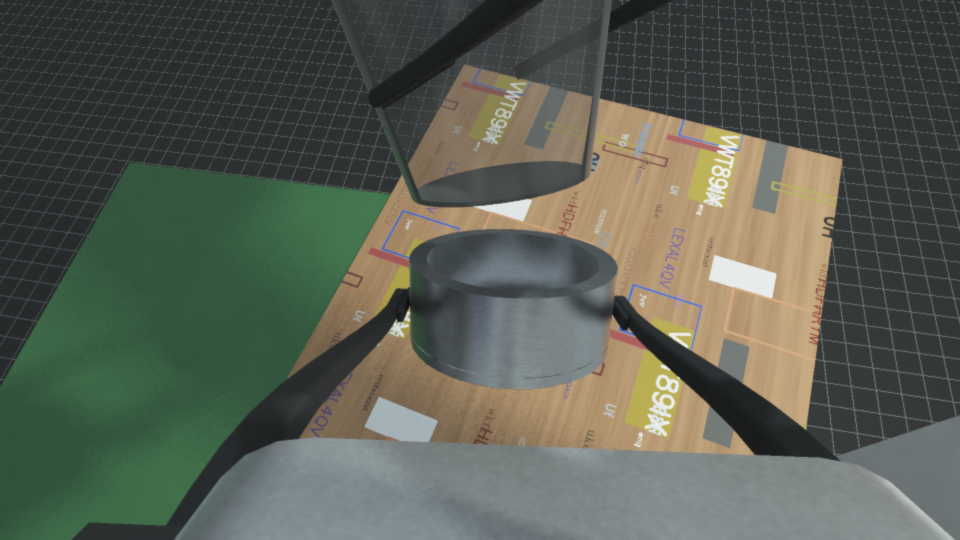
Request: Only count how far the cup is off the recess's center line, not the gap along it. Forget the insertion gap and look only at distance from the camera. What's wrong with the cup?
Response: Too close to the camera.
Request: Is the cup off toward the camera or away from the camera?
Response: toward the camera
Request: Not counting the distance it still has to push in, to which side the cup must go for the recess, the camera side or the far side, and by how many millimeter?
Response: To the far side, 6.5 mm.
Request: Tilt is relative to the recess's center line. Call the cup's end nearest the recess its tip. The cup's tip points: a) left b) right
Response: b
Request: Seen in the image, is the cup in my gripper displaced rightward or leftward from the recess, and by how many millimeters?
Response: Leftward, 4.8 mm
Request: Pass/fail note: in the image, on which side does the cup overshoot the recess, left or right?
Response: Left
